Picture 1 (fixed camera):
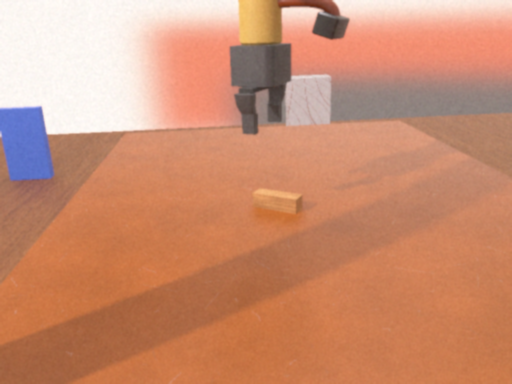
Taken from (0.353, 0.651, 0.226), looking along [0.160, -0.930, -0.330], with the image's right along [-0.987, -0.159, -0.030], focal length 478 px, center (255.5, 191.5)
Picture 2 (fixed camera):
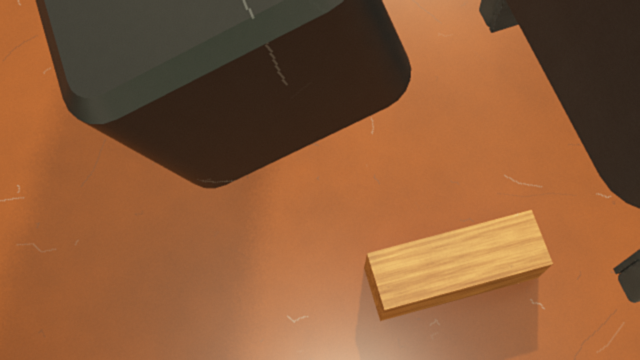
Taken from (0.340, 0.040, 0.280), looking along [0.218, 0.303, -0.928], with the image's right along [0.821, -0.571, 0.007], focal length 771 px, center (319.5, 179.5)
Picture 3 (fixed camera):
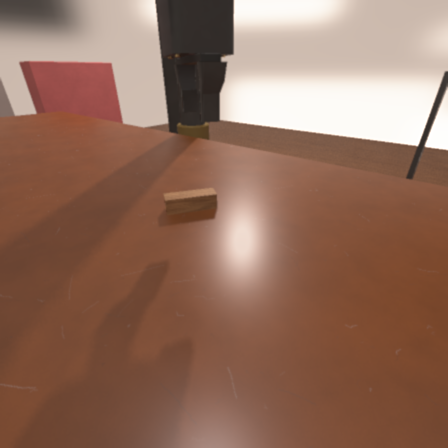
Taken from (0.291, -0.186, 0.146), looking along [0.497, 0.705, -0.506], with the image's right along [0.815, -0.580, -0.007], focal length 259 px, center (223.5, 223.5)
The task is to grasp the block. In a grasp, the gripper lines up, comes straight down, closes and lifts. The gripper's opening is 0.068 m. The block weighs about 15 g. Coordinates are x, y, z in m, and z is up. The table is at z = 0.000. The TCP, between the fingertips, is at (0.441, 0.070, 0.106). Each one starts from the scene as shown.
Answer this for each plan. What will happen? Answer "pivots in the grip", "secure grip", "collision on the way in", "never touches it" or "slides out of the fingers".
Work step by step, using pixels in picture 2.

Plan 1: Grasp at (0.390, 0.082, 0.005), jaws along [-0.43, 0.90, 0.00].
Open fingertips: (281, 255) and (445, 348)
Their height above the table: 0.005 m
Way in: clear.
The fingers overlap it by 0.014 m from their tips.
They meet a corner or a slope.
That's too steep for friction to hold.
Answer: slides out of the fingers

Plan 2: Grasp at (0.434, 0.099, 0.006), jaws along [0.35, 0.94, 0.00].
Open fingertips: (403, 121) and (457, 284)
Their height above the table: 0.006 m
Way in: a finger hits the block at (486, 270).
Answer: collision on the way in

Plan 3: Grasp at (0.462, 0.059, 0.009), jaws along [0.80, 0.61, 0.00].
Open fingertips: (538, 326) and (575, 158)
Their height above the table: 0.009 m
Way in: clear.
The fingers overlap it by 0.010 m from their tips.
They meet a corner or a slope.
That's too steep for friction to hold.
Answer: slides out of the fingers

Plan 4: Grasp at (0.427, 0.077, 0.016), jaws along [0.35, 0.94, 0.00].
Open fingertips: (428, 164) and (487, 342)
Their height above the table: 0.016 m
Way in: clear.
The fingers overlap it by 0.003 m from their tips.
Width at the pads: 0.020 m
Once gripped, the pads press on it head-on.
Weight: about 15 g
Center of mass: (455, 265), 0.001 m horizontally from the middle of where it's gripped
The pads can hold that.
Answer: secure grip
